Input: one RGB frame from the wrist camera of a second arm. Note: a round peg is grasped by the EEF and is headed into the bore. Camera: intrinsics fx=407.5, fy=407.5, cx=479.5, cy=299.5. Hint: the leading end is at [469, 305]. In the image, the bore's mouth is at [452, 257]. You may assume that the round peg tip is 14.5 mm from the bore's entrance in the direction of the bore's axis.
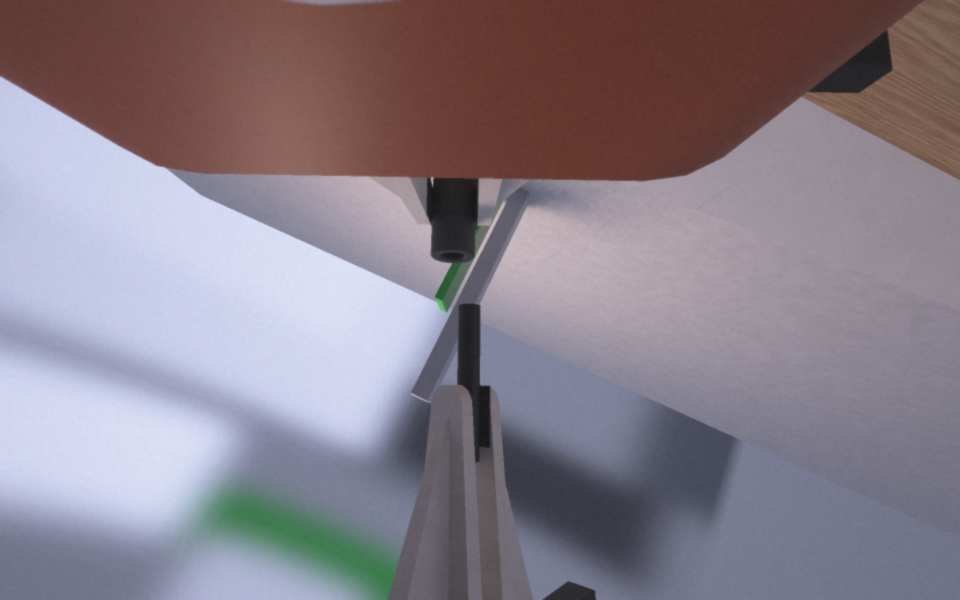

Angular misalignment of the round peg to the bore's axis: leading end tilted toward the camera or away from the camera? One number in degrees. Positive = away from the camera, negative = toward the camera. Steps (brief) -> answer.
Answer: If it were straight, the round peg would be seen about 79° from end-on
It's seen about 79° from end-on
Its tail end leans 79 - 79 = 0°
So: 0

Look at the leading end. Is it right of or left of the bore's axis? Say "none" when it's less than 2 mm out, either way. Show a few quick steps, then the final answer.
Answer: Leading end at [469, 305], bore at [452, 257]
Gap along the axis ≈ 14.5 mm
Pushed straight in, it lands at [470, 258]
Its miss has a component of 17.4 px right
Scale that way ≈ 3.36 px/mm
Offset = 17.4 / 3.36 = 5.2 mm
So: Right

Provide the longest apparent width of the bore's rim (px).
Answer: 23

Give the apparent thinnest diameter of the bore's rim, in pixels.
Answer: 7

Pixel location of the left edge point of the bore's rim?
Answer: [441, 256]

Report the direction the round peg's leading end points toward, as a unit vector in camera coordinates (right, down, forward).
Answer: [0.01, -0.98, 0.21]

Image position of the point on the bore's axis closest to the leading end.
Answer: [451, 305]
